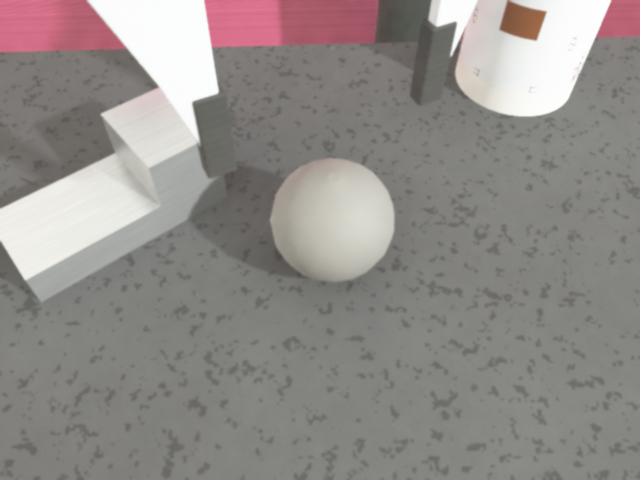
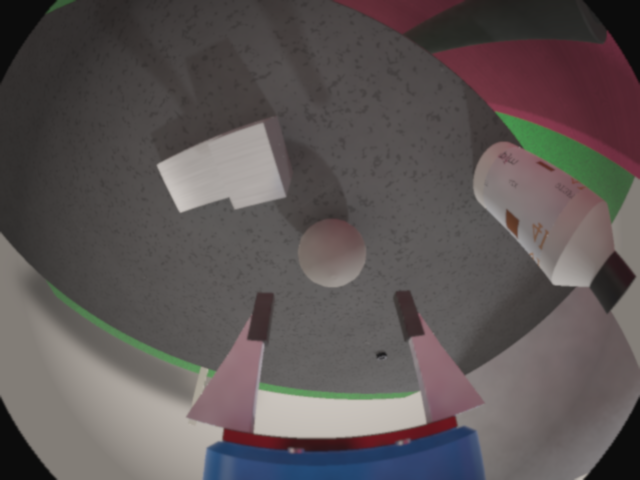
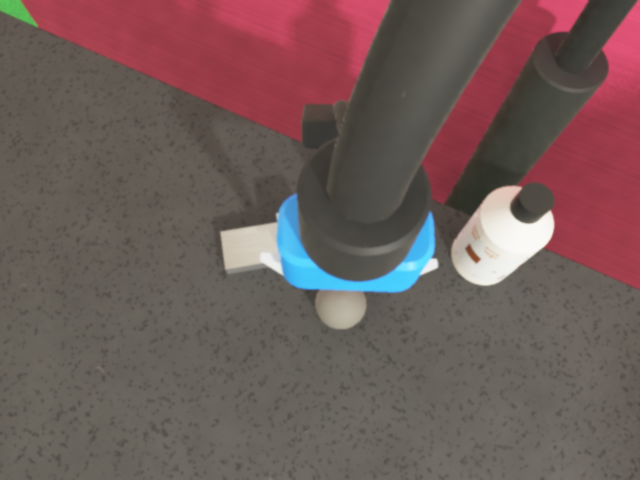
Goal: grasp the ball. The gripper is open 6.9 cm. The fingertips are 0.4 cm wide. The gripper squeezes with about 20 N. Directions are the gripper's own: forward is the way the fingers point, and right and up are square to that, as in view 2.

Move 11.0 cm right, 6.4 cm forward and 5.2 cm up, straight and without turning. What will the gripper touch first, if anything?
The bottle

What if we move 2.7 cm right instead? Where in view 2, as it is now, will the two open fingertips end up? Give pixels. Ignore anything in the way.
[321, 296] and [432, 291]

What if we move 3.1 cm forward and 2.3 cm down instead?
[284, 283] and [376, 282]

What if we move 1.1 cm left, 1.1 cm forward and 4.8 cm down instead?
[271, 323] and [361, 323]

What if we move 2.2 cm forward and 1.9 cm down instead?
[282, 288] and [380, 287]
